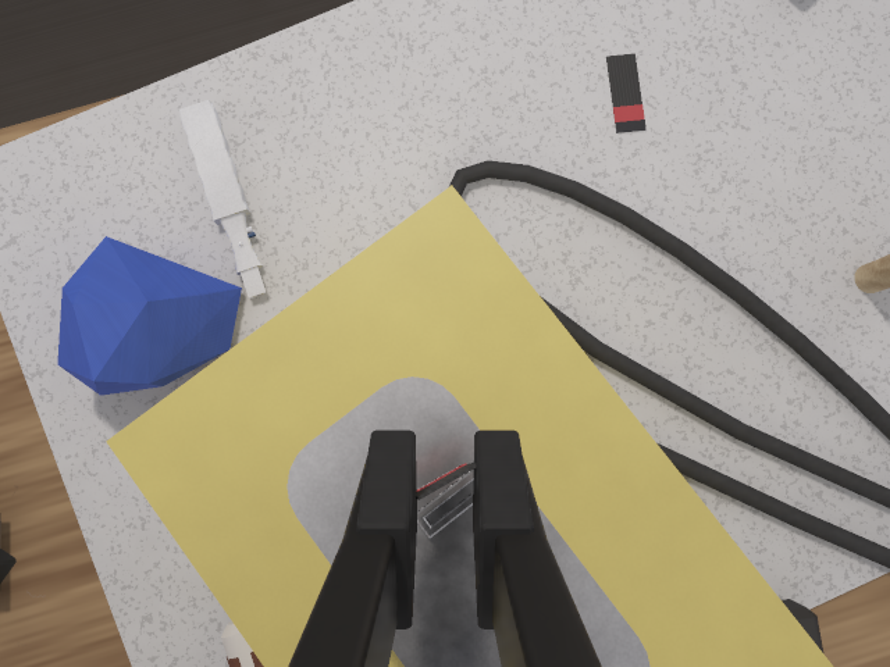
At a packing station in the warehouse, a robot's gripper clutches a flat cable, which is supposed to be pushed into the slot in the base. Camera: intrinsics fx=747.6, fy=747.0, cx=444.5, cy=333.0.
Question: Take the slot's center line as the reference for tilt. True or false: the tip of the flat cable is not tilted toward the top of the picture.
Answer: True
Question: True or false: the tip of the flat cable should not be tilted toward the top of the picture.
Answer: False
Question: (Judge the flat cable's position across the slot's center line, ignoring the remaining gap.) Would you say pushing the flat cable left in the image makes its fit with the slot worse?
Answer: Yes
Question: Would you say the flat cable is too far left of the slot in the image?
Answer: Yes
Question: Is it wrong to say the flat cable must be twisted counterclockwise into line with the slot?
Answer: No
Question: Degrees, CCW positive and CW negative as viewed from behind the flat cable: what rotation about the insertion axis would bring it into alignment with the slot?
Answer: 8°
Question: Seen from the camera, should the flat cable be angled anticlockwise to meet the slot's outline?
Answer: Yes
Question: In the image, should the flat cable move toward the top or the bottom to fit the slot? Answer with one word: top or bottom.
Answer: bottom
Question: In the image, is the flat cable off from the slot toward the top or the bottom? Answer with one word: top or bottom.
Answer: top
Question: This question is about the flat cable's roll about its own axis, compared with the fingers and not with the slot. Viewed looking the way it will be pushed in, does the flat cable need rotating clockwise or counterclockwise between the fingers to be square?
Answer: clockwise
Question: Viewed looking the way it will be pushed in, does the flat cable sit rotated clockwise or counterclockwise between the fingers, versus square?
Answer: counterclockwise
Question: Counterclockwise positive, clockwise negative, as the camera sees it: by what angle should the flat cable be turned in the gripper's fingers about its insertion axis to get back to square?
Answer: -29°
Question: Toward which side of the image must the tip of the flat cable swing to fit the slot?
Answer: Right
